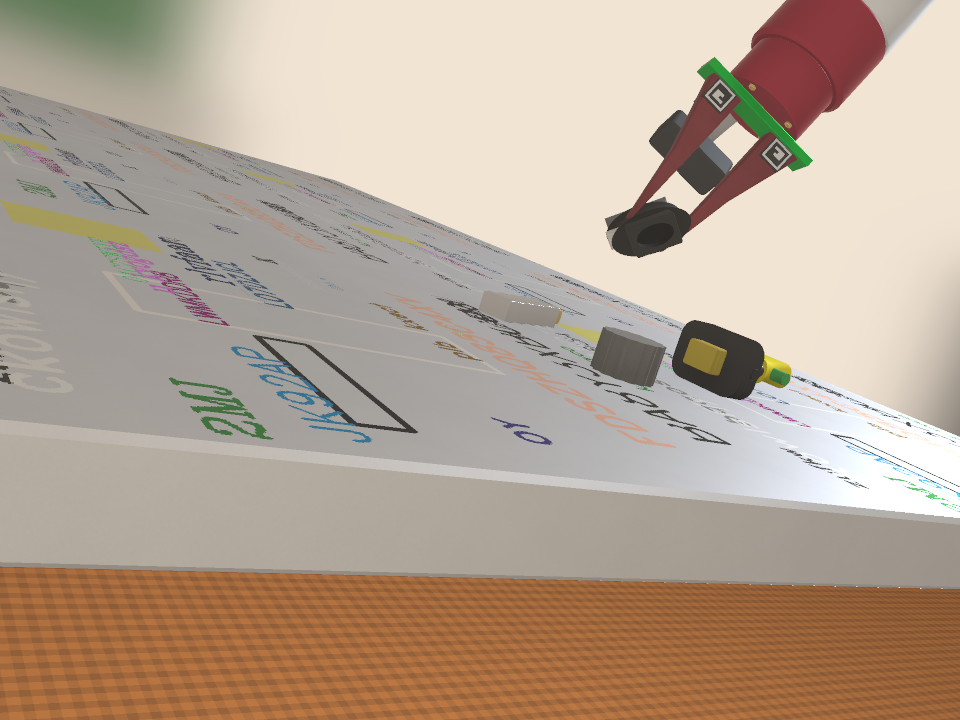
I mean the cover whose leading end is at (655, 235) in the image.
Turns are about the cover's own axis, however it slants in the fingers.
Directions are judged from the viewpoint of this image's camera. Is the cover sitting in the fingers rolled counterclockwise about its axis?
no
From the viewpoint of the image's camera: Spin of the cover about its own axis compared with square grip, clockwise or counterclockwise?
clockwise
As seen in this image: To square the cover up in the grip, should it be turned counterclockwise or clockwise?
counterclockwise
